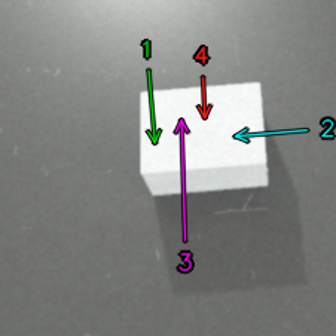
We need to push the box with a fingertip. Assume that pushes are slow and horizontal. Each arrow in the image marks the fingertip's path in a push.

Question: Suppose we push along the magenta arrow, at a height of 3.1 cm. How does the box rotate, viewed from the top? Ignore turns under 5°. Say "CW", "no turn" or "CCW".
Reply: CW
